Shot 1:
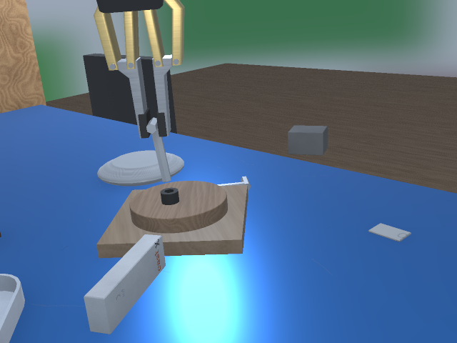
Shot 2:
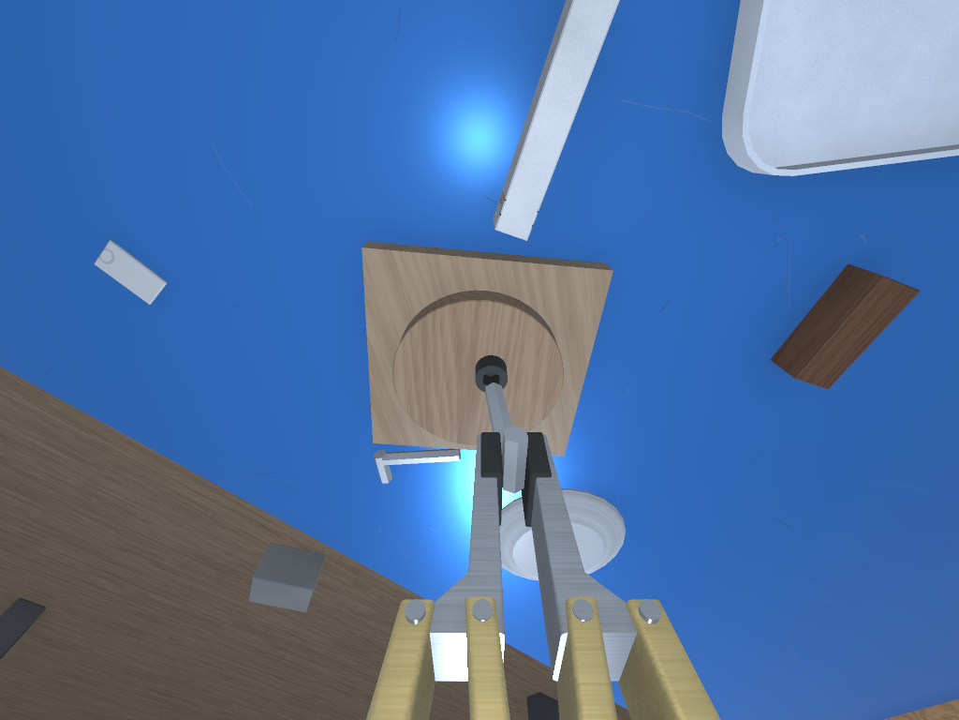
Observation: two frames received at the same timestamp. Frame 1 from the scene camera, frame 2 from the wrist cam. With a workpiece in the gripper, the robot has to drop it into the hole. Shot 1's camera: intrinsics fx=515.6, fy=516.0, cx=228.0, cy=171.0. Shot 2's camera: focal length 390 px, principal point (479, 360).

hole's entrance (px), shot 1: (169, 191)
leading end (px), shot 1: (167, 180)
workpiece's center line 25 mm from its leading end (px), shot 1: (161, 155)
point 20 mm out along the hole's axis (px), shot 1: (166, 170)
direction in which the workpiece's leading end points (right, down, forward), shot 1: [0.17, 0.93, 0.32]
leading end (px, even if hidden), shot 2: (493, 389)
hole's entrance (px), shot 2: (491, 379)
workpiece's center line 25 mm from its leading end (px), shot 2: (500, 422)
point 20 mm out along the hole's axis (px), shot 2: (492, 403)
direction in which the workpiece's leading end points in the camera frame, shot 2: [-0.10, -0.50, 0.86]
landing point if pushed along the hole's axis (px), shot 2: (492, 377)
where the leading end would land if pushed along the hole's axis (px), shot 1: (168, 191)

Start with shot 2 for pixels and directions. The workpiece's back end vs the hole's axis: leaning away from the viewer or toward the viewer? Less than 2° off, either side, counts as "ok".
ok

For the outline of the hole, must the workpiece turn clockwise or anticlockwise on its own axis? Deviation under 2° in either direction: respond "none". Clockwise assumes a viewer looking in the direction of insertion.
clockwise

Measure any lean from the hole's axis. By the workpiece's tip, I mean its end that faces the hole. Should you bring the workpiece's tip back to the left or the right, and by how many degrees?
The right, 6°

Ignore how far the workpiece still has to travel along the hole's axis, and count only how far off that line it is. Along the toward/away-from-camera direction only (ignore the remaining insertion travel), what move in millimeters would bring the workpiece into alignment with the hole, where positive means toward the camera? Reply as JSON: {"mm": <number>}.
{"mm": -1}

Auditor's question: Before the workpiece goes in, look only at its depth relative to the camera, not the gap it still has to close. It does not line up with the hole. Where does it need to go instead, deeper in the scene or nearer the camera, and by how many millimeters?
Deeper in the scene, 1 mm
